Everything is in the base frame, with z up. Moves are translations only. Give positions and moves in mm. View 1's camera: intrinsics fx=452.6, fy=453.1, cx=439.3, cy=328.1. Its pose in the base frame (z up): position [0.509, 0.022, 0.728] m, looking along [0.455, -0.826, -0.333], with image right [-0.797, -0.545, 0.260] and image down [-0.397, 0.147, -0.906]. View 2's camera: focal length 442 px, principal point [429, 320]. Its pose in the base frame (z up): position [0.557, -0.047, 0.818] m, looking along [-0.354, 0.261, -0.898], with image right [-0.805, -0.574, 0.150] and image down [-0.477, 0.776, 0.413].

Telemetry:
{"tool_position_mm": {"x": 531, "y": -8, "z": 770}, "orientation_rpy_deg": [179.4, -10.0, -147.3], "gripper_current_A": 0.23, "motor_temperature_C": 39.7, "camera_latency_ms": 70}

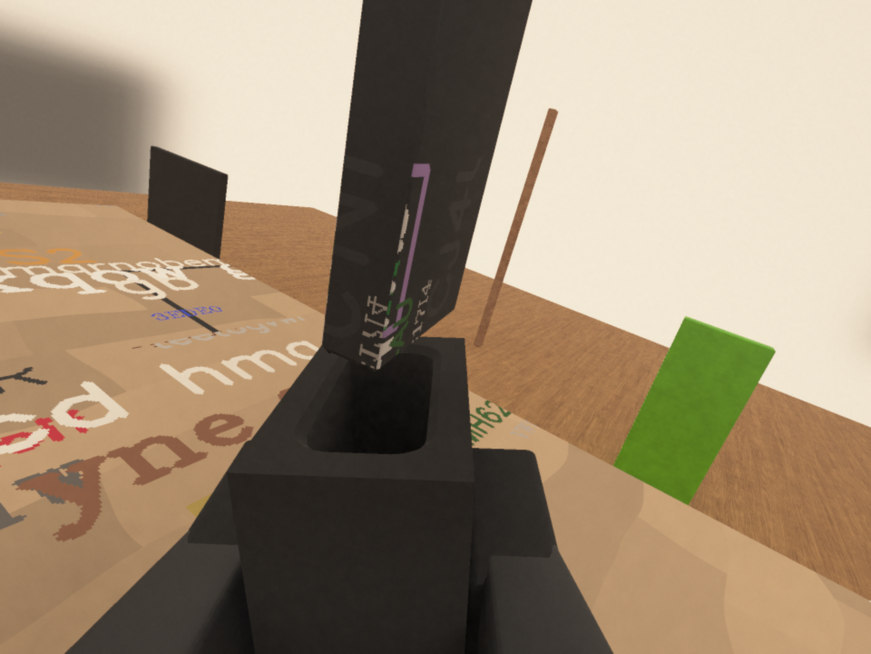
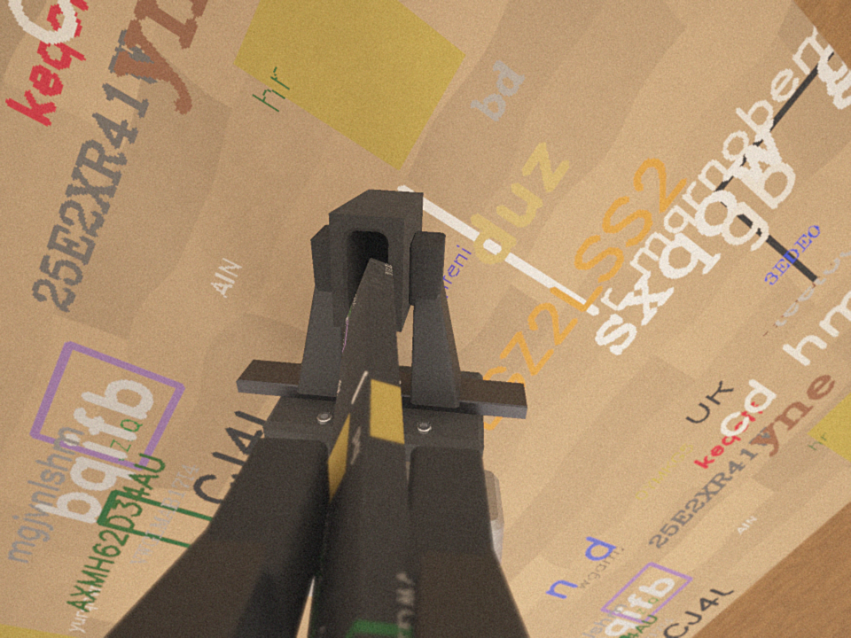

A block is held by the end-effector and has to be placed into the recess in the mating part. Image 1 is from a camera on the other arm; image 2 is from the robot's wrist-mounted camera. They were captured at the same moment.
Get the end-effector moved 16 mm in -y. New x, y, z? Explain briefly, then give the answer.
Now at {"x": 531, "y": -8, "z": 770}
Move by {"x": 0, "y": -16, "z": 0}
x: 531 + 0 = 531
y: -8 - 16 = -24
z: 770 + 0 = 770
Answer: {"x": 531, "y": -24, "z": 770}

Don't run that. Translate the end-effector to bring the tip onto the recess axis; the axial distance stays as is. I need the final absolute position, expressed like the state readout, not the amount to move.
{"x": 534, "y": -8, "z": 769}
